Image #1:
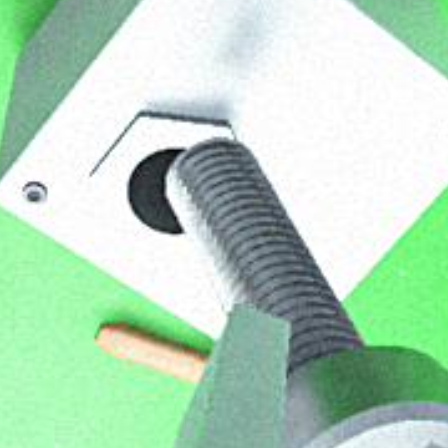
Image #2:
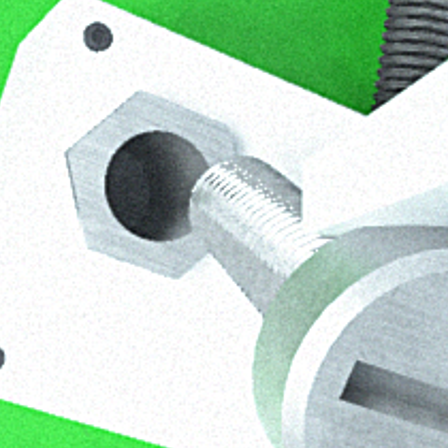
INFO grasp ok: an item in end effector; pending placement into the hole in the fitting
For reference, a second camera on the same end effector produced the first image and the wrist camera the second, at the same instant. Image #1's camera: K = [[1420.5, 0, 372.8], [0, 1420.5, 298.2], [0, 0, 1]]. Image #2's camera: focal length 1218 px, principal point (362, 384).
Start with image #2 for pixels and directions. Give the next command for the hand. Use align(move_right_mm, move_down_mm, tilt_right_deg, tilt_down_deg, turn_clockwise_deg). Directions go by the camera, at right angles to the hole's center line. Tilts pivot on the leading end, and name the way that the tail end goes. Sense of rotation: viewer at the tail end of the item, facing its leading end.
align(-9.4, -3.1, 2, -14, 0)
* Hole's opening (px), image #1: (175, 192)
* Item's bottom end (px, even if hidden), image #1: (213, 177)
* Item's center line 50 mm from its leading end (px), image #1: (312, 365)
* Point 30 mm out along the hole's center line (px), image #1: (180, 277)
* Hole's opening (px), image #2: (159, 186)
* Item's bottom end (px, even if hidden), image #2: (239, 206)
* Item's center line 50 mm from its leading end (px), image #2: (347, 314)
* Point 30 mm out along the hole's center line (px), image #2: (210, 182)
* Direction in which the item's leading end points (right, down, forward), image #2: [-0.33, -0.37, 0.87]
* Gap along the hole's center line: 11.4 mm
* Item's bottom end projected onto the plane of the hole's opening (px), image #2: (219, 207)
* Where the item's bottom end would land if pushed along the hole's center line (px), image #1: (209, 148)
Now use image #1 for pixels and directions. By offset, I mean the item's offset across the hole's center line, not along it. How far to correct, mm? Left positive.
6.3 mm
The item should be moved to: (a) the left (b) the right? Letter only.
a
